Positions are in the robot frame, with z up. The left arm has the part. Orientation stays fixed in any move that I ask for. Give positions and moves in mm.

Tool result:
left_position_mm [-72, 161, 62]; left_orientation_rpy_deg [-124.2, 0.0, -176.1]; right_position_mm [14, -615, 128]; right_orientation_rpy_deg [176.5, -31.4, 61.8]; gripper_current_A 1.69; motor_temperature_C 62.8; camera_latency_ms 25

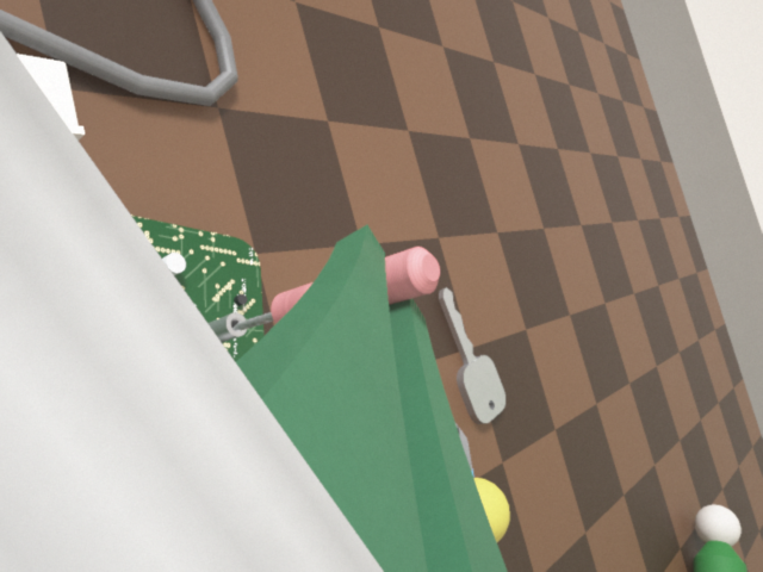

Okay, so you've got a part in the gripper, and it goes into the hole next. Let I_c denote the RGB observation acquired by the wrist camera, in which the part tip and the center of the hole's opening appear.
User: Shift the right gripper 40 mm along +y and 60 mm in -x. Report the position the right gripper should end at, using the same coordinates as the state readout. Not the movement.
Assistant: [-46, -575, 128]
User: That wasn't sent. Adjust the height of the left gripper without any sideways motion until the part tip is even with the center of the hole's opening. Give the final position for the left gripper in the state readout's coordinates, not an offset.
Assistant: [-72, 161, 61]
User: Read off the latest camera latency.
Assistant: 25 ms
